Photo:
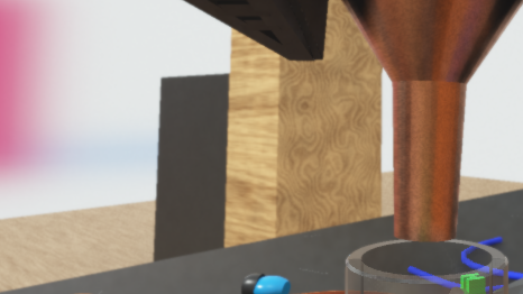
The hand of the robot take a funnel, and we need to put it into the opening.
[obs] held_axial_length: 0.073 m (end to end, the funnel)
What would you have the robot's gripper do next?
Swing the funnel's top 3 deg to the near side, pivoting on its tip. Shift the funnel 5 mm to the near side. Then slide it straight in.
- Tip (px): (425, 235)
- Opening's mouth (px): (426, 256)
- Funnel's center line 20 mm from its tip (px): (428, 113)
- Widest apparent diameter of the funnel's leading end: 62 px
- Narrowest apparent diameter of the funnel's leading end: 11 px
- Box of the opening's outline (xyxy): [361, 241, 491, 275]
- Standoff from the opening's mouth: 2 mm
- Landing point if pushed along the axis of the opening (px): (425, 247)
